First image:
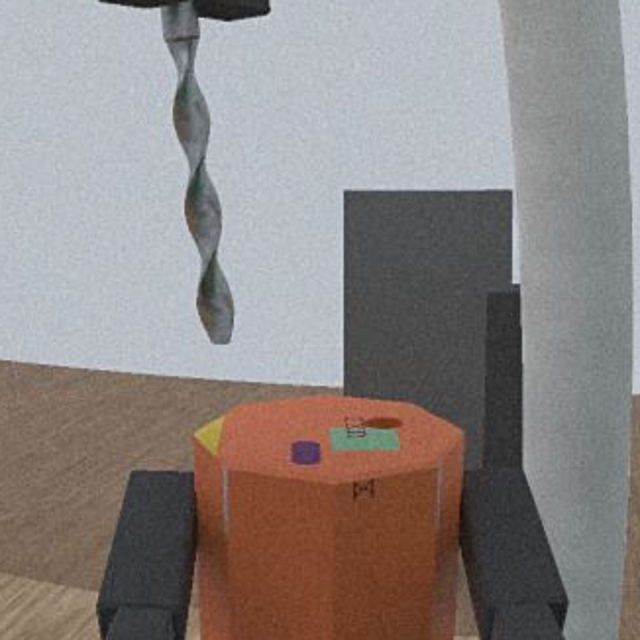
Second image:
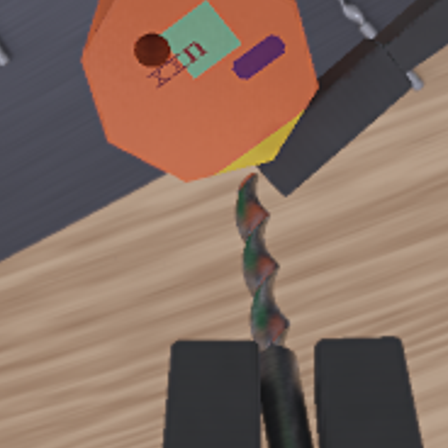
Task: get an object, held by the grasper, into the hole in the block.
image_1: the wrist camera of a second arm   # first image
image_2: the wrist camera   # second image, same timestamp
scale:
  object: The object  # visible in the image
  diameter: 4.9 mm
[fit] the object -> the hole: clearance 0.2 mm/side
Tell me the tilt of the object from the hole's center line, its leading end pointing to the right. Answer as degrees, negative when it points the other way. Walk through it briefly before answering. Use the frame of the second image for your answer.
Leading end at (247, 185)
50 mm back along its center line: (285, 418)
If it were straight, that would be at (264, 376)
The difference has a component of 23.1 px to the right
At about 9.3 px/mm, that's 23.1 / 9.3 = 2.5 mm
Its back end leans asin(2.5 / 50) = 3° that way, so its leading end points to the left
=> -3
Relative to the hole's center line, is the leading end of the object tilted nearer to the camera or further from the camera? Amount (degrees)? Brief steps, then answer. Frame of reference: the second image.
If it were straight, the object would be seen about 24° from end-on
It's seen about 32° from end-on
Its back end leans 32 - 24 = 8° further from the camera, so its leading end points nearer to the camera
=> Nearer, 8°
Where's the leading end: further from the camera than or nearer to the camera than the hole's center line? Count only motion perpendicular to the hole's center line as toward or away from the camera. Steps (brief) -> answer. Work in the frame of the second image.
The second image: leading end at (247, 185), hole at (152, 50)
The first image: leading end at (220, 342), hole at (383, 422)
Let g be the gap along the axis, d the offset away from the second image's camera, and s the offset to the right in the second image
s ≈ 14.1 mm
In the second image it looks 17.5 mm out along the axis: 0.31 g + 0.94 d - 0.12 s = 17.5
In the first image it looks 10.1 mm out along the axis: 0.95 g + 0.17 d - 0.25 s = 10.1
Solving: g = 11.4 mm, d = 16.7 mm
=> Further
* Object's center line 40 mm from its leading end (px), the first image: (182, 39)
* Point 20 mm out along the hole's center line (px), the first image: (385, 277)
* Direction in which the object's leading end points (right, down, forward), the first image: [0.12, 0.99, -0.03]
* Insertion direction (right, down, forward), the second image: [-0.05, -0.21, 0.98]
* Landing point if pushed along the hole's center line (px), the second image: (245, 154)
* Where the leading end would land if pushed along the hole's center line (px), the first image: (221, 424)
